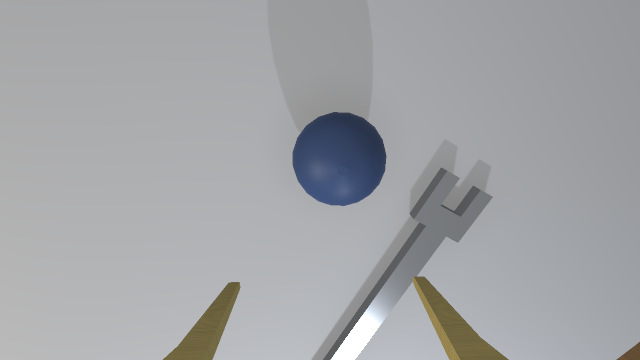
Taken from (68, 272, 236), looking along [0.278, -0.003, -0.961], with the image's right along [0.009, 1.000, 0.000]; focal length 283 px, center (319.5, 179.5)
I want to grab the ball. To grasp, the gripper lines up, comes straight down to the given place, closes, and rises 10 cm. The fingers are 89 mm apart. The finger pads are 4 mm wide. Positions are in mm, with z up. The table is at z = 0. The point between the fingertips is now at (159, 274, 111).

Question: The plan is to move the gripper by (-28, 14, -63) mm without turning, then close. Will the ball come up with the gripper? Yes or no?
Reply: No

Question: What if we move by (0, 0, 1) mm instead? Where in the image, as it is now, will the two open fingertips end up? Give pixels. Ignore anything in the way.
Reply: (239, 285) and (413, 280)

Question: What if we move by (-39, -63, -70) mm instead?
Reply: (173, 176) and (298, 172)
